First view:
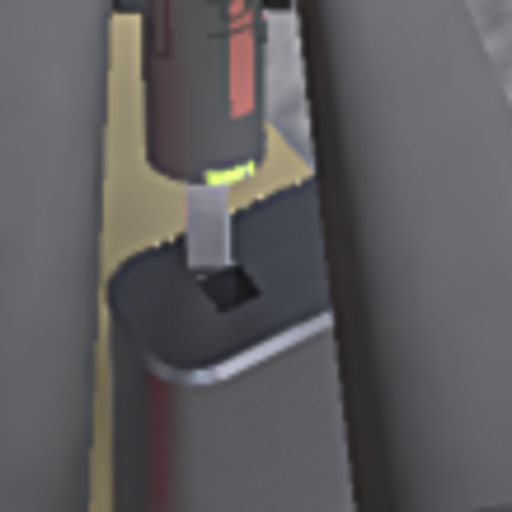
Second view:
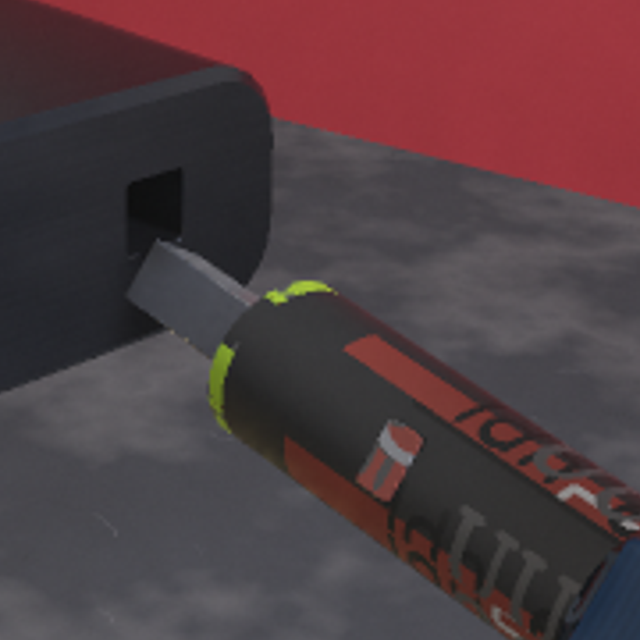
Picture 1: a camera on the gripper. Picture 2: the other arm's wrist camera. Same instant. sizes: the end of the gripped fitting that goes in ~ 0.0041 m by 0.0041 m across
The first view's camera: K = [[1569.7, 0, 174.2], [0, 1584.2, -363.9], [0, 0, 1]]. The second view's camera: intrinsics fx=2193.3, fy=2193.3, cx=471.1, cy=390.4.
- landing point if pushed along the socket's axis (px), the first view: (208, 257)
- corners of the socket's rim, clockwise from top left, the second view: (126, 184), (183, 167), (182, 238), (126, 257)
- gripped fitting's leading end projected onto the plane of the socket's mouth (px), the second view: (154, 272)
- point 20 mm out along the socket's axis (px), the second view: (403, 311)
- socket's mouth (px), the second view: (155, 212)
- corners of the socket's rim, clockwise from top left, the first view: (195, 279), (236, 260), (263, 293), (220, 314)
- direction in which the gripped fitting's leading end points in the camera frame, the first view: [0.03, 0.96, 0.26]

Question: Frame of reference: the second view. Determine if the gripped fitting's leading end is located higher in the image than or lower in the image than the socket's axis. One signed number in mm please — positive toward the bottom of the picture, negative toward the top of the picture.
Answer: 3

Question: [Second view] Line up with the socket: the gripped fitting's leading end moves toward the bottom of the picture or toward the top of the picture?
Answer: up

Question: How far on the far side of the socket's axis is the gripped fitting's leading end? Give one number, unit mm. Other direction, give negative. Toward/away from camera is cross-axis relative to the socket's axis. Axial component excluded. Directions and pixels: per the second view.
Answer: 2

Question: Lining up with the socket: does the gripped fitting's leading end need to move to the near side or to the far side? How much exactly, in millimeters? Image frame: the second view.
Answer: 2 mm to the near side
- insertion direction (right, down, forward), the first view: [0.00, 0.91, 0.42]

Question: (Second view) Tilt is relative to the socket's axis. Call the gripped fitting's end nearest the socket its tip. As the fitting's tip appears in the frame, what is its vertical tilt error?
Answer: Tip tilted up

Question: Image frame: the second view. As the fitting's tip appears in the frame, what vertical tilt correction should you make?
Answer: Tip tilted down
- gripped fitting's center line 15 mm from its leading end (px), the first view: (204, 115)
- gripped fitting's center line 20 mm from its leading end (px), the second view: (385, 434)
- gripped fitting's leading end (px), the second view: (160, 275)
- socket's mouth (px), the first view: (228, 286)
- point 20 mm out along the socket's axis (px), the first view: (232, 121)

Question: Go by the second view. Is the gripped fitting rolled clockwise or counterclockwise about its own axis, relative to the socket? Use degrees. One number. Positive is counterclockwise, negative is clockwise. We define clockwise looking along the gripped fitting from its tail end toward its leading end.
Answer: -29
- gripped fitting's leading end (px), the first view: (208, 253)

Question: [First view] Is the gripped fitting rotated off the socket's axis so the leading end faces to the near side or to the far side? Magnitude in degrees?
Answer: 10° to the near side

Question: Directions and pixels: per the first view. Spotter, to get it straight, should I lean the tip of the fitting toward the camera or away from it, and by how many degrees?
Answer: Away from the camera, 10°
